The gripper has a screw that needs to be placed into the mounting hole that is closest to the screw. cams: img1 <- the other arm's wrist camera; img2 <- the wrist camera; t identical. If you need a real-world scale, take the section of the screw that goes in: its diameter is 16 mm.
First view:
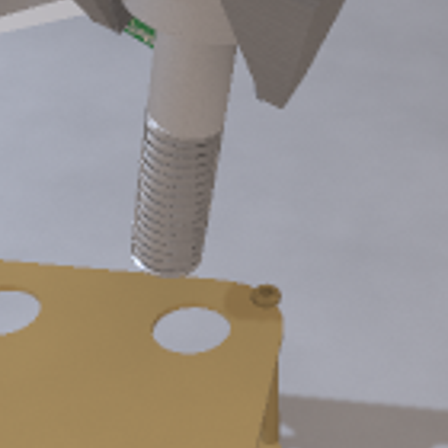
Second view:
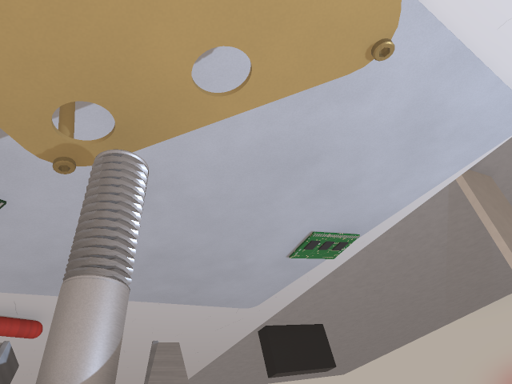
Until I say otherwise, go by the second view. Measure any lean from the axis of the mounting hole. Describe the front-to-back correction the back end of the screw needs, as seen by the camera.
Leaning toward the camera

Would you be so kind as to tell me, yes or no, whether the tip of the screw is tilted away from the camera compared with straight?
No

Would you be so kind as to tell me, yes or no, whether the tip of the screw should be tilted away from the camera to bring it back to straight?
Yes

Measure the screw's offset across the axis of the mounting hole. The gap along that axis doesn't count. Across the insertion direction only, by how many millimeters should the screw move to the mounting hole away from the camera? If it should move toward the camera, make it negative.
-4 mm

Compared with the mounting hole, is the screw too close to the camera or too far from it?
Too far

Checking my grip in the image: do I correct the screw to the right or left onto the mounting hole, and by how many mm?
Left, 10 mm

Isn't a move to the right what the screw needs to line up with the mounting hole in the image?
No

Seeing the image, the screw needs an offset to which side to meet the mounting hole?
The left

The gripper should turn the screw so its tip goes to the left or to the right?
So the tip goes to the left.
